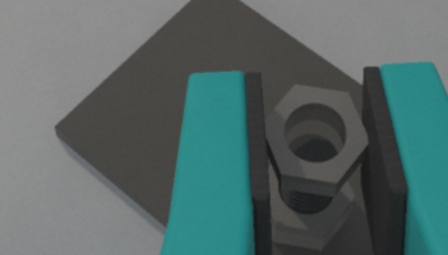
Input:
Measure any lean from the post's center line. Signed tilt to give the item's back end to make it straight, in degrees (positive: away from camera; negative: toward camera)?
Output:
+9.9°
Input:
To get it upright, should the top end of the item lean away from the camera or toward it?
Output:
away
